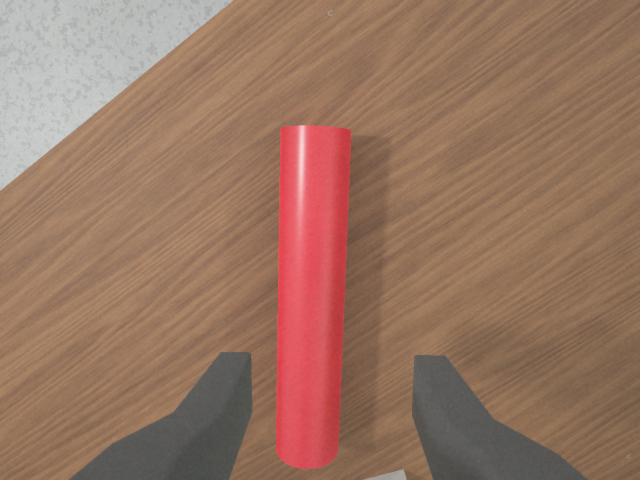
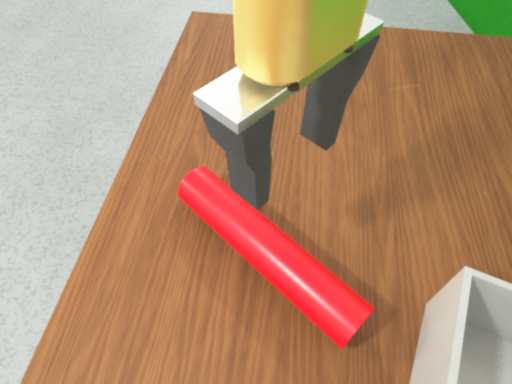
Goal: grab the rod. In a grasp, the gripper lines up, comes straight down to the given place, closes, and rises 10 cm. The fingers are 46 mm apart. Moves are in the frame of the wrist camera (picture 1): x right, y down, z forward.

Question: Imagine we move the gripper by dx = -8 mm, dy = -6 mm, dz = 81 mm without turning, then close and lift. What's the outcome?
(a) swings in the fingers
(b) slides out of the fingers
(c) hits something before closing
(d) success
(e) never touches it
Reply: d

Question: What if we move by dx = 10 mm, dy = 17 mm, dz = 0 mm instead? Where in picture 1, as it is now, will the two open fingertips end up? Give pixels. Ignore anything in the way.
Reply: (287, 443) and (449, 447)

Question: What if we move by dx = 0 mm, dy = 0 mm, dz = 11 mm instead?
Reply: (257, 372) and (404, 374)
